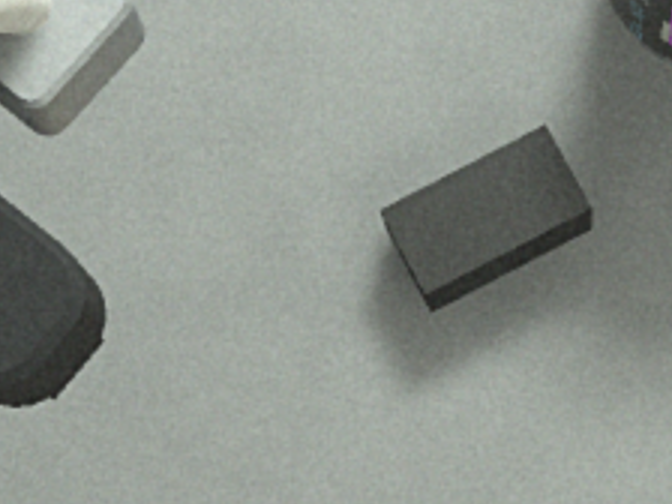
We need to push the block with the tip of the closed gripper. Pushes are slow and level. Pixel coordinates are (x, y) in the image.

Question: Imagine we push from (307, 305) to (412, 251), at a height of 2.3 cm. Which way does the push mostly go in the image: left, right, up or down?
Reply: right

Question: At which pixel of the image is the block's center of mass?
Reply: (487, 219)

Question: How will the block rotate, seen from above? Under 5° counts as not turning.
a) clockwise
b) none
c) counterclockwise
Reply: b
